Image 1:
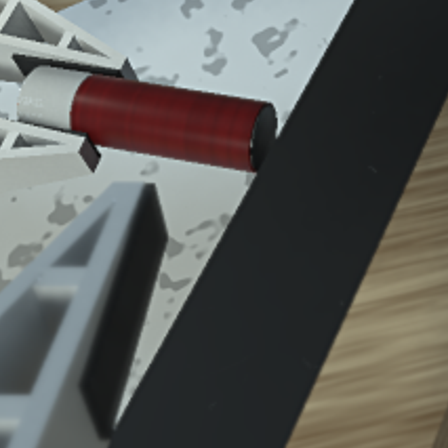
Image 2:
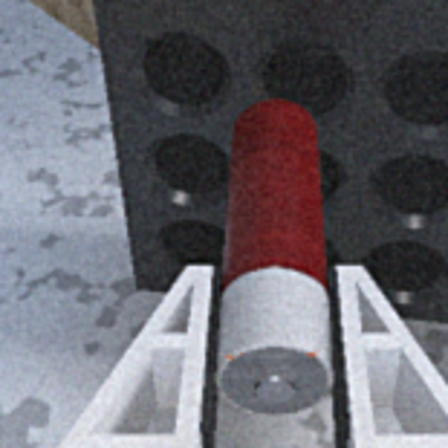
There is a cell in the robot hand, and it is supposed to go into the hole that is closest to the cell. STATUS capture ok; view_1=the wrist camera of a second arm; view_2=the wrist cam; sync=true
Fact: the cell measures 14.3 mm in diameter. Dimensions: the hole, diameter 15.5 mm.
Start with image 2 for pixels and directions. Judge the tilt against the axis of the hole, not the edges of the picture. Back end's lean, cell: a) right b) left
a
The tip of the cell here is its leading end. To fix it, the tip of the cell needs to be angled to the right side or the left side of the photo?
It needs to be angled to the right side.
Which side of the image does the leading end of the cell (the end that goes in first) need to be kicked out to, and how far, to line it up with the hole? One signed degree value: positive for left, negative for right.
-8°
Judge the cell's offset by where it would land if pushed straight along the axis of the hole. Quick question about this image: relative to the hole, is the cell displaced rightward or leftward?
It's displaced leftward.
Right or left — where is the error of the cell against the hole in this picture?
Left
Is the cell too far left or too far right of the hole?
left
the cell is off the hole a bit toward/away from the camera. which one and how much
away, 1 mm
